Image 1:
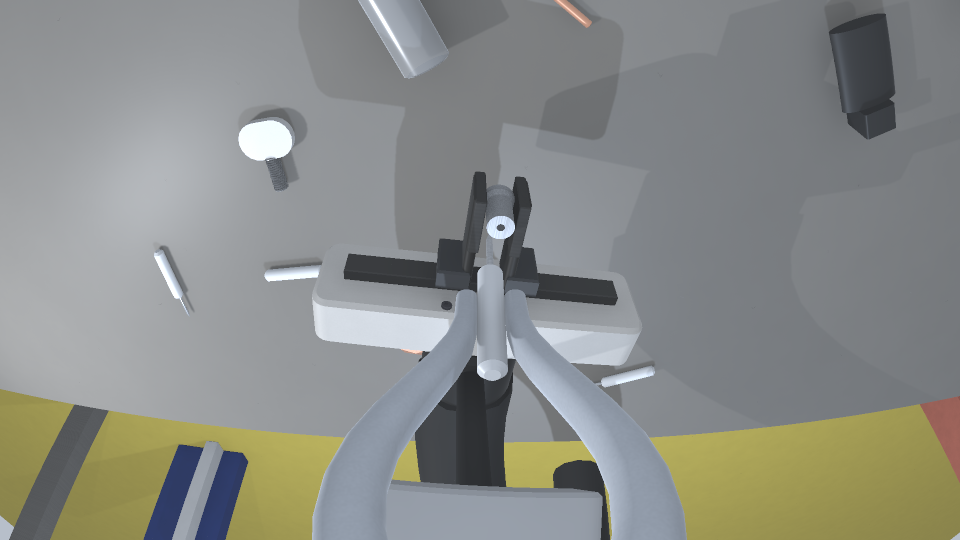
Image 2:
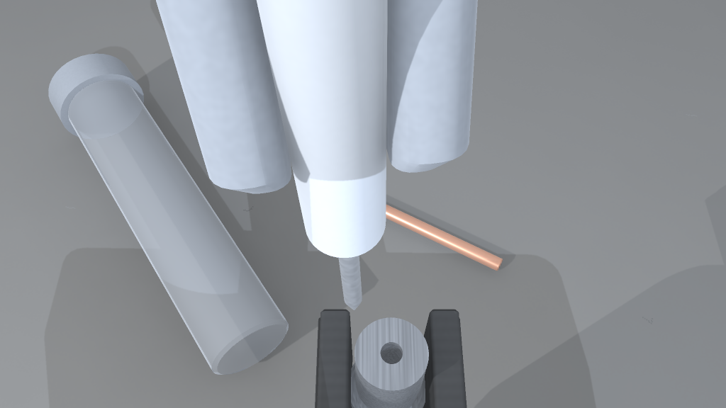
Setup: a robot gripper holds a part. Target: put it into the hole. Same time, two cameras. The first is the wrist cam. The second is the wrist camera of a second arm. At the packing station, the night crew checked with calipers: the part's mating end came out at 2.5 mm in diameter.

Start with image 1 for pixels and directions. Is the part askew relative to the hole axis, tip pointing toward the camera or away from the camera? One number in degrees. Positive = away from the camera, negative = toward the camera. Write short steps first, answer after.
Tip at [489, 234]
50 mm back along its center line: [491, 325]
If it were straight, that would be at [494, 328]
The difference has a component of 3.1 px toward the camera
At about 2.3 px/mm, that's 3.1 / 2.3 = 1.3 mm
Its tail end leans asin(1.3 / 50) = 1° that way, so its tip points away from the camera
=> 1
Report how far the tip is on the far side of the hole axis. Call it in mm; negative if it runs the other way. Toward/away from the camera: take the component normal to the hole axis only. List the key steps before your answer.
Image 1: tip at [489, 234], hole at [500, 227]
Image 2: tip at [354, 308], hole at [391, 353]
Let g be the gap along the axis, d the offset away from image 1's camera, and s the offset to the right in image 1
s ≈ -4.7 mm
In image 1 it looks 2.3 mm out along the axis: 0.57 g + 0.82 d + 0.02 s = 2.3
In image 2 it looks 5.3 mm out along the axis: 0.3 g - 0.89 d + 0.34 s = 5.3
Solving: g = 10.3 mm, d = -4.3 mm
=> -4.3
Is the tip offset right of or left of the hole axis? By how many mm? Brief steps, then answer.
Tip at [489, 234], hole at [500, 227]
Gap along the axis ≈ 10.5 mm
Pushed straight in, it lands at [488, 219]
Its miss has a component of 11.9 px left
Scale that way ≈ 2.51 px/mm
Offset = 11.9 / 2.51 = 4.7 mm
=> 4.7 mm left
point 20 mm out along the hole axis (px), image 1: [503, 258]
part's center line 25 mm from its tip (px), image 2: [345, 219]
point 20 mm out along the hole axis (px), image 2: [397, 304]
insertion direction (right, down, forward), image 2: [0.00, 0.51, 0.86]
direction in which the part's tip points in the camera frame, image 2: [0.02, 0.53, 0.85]
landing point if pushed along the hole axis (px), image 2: [355, 333]
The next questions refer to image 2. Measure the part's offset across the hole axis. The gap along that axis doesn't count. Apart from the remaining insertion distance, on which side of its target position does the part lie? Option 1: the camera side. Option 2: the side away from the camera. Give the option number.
2
